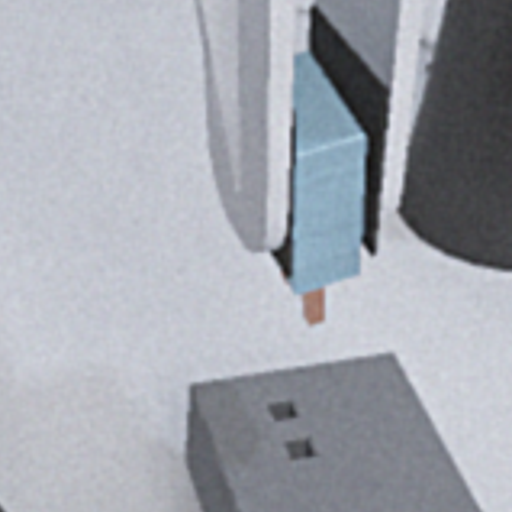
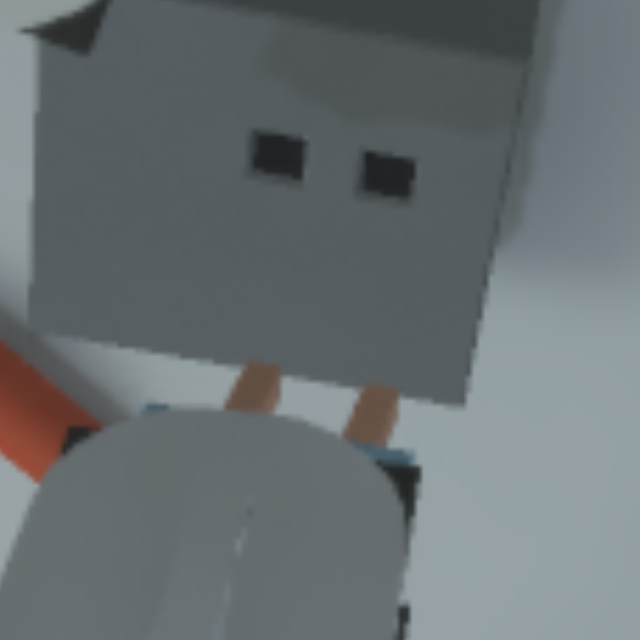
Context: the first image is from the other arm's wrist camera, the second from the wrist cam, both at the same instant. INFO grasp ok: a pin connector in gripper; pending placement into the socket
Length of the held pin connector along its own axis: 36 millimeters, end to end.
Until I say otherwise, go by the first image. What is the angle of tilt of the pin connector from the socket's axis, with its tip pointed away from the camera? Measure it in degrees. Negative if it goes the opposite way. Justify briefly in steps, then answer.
Tip at (302, 297)
30 mm back along its center line: (300, 137)
If it were straight, that would be at (324, 113)
The difference has a component of 22.6 px toward the camera
At about 4.51 px/mm, that's 22.6 / 4.51 = 5.0 mm
Its back end leans asin(5.0 / 30) = 10° that way, so its tip points away from the camera
Final answer: 10
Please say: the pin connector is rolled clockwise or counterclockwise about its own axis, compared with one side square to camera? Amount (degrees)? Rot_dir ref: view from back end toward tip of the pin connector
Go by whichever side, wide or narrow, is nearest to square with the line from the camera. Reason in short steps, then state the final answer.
Across its tip, its midline runs from (294, 300) to (310, 294)
Square to the camera, that would run from (293, 297) to (310, 297)
So it's rolled about 22° counterclockwise
Final answer: 22 deg counterclockwise
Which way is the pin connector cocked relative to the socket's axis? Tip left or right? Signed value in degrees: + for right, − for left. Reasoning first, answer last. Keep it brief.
Tip at (302, 297)
30 mm back along its center line: (300, 137)
If it were straight, that would be at (324, 113)
The difference has a component of 20.6 px left
At about 8.18 px/mm, that's 20.6 / 8.18 = 2.5 mm
Its back end leans asin(2.5 / 30) = 5° that way, so its tip points right
Final answer: 5
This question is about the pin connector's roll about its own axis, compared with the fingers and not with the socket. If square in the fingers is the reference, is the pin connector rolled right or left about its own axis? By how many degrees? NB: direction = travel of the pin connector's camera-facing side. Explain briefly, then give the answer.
Across its tip, its midline runs from (294, 300) to (310, 294)
Square in the fingers, that would run from (294, 300) to (310, 294)
So it's rolled about 0°
Final answer: 0 deg
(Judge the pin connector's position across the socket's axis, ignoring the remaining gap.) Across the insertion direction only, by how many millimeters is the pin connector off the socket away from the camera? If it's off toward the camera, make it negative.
+2.5 mm
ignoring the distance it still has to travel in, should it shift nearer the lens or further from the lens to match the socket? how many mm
nearer the lens, 2.5 mm
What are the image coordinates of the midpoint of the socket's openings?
(290, 427)
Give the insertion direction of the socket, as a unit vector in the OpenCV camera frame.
[0.00, 0.75, 0.66]
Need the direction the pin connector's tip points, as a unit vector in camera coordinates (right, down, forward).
[0.11, 0.64, 0.76]
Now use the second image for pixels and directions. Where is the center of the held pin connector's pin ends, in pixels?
(322, 390)
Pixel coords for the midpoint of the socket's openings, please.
(333, 169)
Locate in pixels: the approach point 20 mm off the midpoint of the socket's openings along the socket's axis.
(292, 348)
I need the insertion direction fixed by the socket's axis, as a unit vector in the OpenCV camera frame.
[0.04, -0.70, 0.71]
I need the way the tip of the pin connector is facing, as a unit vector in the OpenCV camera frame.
[0.13, -0.57, 0.81]
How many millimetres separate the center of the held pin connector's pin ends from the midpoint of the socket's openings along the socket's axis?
23.2 mm
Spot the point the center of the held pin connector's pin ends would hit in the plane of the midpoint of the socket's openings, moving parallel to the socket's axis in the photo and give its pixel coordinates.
(368, 180)
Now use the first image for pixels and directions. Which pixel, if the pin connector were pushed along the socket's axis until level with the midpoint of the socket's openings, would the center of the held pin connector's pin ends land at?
(287, 414)
